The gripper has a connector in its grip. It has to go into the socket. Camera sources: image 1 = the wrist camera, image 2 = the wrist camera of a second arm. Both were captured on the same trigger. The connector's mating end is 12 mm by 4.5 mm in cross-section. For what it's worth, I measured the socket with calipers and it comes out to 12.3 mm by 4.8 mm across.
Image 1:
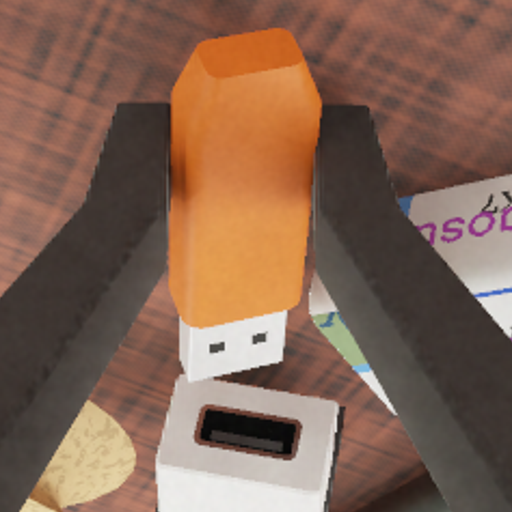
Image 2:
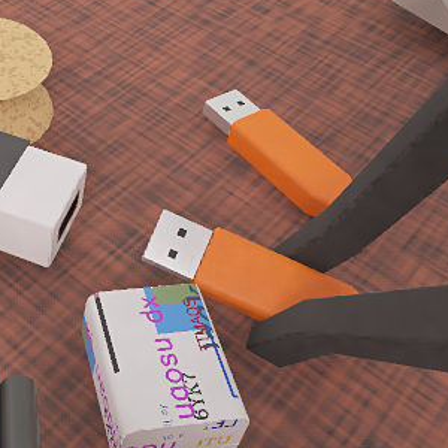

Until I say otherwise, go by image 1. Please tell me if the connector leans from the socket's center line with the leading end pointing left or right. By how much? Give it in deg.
Left, 2°
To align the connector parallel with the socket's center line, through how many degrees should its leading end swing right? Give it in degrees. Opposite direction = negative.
+2
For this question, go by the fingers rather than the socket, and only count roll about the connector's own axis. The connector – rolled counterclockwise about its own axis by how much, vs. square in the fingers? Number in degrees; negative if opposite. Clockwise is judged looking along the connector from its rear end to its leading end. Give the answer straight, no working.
+19
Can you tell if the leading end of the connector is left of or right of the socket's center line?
Left
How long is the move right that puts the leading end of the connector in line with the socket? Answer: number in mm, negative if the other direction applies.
+2.3
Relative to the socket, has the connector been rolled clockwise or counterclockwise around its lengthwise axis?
Counterclockwise
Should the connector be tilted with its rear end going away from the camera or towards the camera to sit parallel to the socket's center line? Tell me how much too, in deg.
Towards, 7°
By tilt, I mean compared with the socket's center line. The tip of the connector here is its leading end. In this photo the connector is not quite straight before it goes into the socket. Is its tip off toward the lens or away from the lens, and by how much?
Toward the lens, 7°
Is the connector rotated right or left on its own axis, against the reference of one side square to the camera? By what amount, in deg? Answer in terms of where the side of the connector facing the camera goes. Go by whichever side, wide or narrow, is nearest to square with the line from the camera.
Right, 21°
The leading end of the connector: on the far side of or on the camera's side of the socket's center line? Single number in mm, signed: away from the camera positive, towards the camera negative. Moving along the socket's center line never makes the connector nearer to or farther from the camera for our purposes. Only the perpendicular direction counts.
-0.6
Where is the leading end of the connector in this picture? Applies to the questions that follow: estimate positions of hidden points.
[230, 358]
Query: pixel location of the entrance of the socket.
[248, 432]
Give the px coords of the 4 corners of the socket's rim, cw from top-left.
[206, 408], [297, 424], [290, 456], [198, 439]
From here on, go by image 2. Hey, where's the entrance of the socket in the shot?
[68, 215]
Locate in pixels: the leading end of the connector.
[152, 234]
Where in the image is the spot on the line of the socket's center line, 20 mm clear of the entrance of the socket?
[151, 245]
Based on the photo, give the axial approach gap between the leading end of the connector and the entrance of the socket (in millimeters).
19.4 mm
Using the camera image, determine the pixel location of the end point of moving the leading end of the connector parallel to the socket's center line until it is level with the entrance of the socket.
[72, 206]
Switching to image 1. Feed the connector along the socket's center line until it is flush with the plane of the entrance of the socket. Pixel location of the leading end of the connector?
[230, 435]
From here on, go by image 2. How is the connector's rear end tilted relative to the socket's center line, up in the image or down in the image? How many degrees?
Down, 5°
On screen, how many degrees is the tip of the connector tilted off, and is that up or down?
5°, up
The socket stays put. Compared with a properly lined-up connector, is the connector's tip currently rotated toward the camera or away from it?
The tip is rotated 5° toward the camera.
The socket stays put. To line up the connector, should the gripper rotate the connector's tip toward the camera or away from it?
Rotate the tip 5° away from the camera.
